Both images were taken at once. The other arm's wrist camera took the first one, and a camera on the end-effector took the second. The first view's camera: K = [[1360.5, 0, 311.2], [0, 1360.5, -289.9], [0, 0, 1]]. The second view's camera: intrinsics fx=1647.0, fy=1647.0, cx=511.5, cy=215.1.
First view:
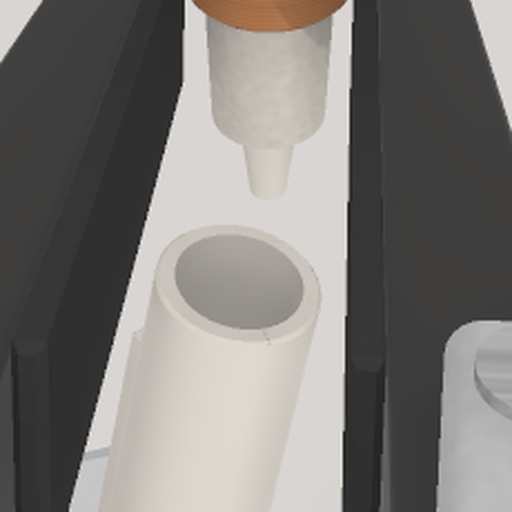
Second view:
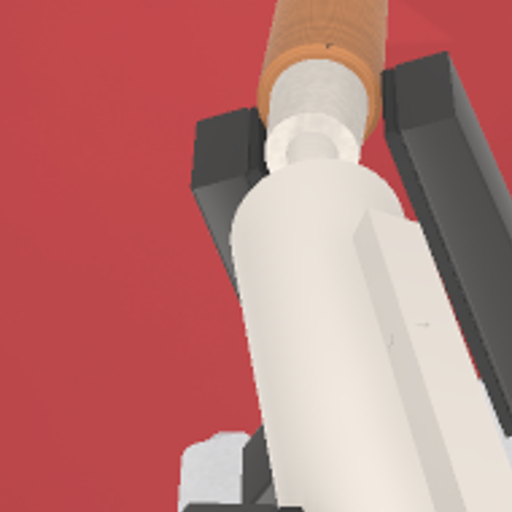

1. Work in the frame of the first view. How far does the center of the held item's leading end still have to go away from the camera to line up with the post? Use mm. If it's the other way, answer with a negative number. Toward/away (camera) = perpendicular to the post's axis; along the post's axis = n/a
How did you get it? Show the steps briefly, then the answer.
The first view: leading end at [239, 279], post at [268, 187]
The second view: leading end at [317, 232], post at [306, 193]
Let g be the gap along the axis, d the offset away from the first view's camera, and s the offset to the right in the first view
s ≈ -2.1 mm
In the first view it looks 6.8 mm out along the axis: 0.74 g - 0.68 d - 0.01 s = 6.8
In the second view it looks 2.8 mm out along the axis: 0.47 g - 0.82 d + 0.33 s = 2.8
Solving: g = 11.1 mm, d = 2.1 mm
Answer: -2.1
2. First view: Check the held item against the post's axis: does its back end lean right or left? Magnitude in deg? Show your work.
Leading end at [239, 279]
20 mm back along its center line: [195, 476]
If it were straight, that would be at [240, 460]
The difference has a component of 43.9 px left
At about 12.14 px/mm, that's 43.9 / 12.14 = 3.6 mm
Its back end leans asin(3.6 / 20) = 10° that way, so its leading end points right
Answer: 10° left
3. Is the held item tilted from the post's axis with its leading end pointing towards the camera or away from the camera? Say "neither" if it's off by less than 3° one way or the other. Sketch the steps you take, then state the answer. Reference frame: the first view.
Leading end at [239, 279]
20 mm back along its center line: [195, 476]
If it were straight, that would be at [240, 460]
The difference has a component of 18.3 px towards the camera
At about 11.0 px/mm, that's 18.3 / 11.0 = 1.7 mm
Its back end leans asin(1.7 / 20) = 5° that way, so its leading end points away from the camera
Answer: away
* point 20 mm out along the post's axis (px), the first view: [266, 385]
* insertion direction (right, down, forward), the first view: [0.02, -0.92, -0.40]
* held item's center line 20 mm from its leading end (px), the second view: [360, 390]
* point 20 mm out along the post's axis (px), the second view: [288, 323]
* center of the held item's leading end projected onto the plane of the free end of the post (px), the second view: [326, 166]
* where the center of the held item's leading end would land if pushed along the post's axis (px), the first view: [239, 167]
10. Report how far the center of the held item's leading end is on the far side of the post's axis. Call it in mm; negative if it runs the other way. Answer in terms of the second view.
-2.7
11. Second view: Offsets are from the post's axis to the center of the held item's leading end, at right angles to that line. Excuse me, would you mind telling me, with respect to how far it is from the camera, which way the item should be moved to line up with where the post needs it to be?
Farther from the camera
